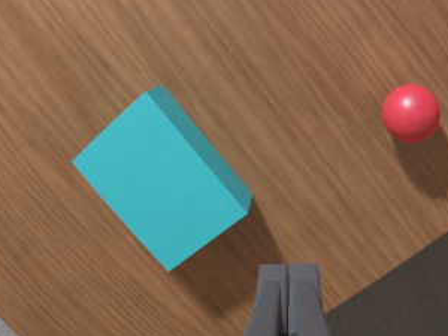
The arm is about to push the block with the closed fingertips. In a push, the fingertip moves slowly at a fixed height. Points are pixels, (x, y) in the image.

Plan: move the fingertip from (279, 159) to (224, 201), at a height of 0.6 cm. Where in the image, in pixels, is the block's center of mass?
(163, 178)

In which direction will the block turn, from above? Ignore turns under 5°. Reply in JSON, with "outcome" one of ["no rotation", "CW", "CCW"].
{"outcome": "CW"}
